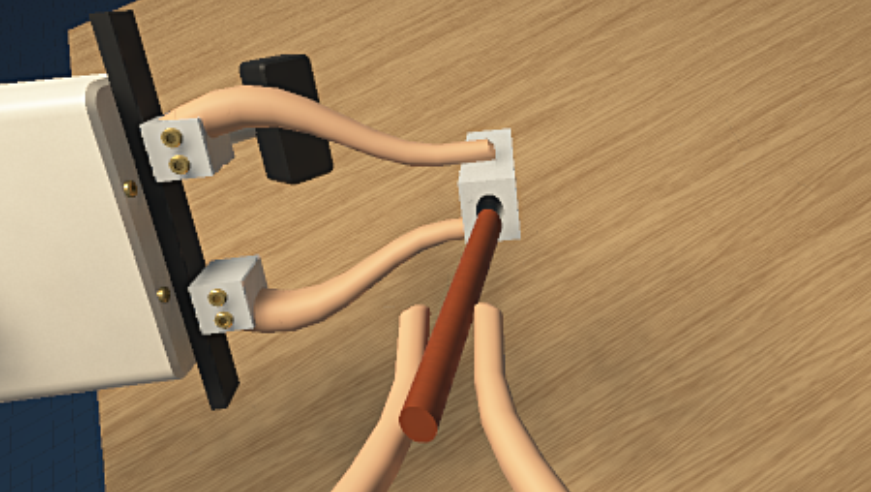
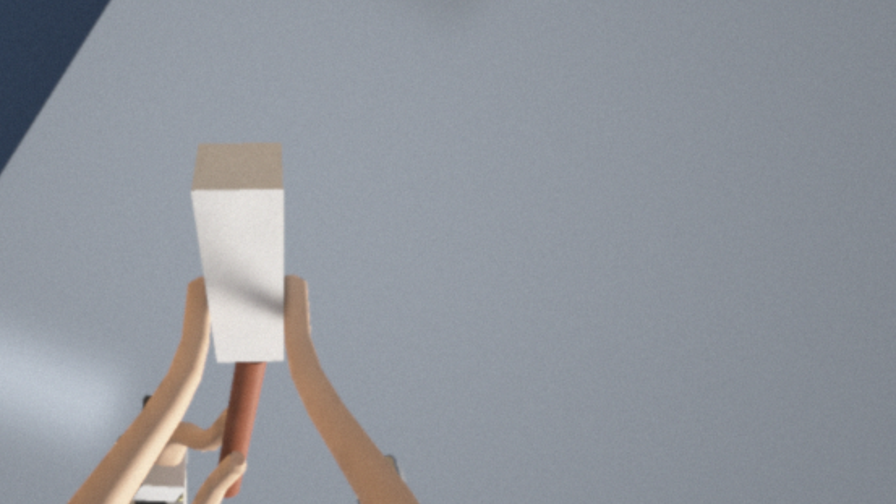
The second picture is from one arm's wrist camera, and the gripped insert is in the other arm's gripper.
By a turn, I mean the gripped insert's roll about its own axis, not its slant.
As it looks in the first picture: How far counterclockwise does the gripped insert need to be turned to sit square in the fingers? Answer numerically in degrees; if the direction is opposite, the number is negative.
-3

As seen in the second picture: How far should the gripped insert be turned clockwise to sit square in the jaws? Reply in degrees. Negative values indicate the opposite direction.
-3

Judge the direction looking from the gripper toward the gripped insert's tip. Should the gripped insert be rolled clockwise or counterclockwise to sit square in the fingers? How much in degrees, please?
Clockwise, 3°
